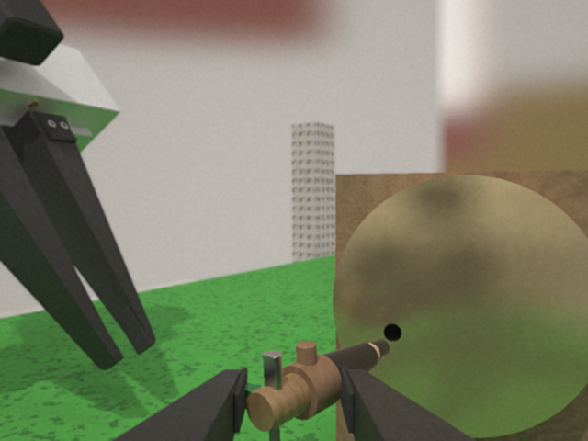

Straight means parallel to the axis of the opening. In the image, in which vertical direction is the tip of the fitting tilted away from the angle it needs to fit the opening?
Up
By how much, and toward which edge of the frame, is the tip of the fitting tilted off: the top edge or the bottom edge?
5° toward the top edge
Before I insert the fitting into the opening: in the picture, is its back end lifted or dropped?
Dropped
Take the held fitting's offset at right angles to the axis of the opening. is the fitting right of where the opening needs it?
no
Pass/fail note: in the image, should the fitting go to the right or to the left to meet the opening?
To the right
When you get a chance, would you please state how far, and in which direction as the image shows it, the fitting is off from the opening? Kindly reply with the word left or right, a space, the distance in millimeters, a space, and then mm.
left 1.7 mm
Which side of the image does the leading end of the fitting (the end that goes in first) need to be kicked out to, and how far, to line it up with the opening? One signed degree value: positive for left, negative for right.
27°
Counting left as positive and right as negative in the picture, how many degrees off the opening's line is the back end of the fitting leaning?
27°
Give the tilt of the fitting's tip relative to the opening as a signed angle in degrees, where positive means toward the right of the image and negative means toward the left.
+27°
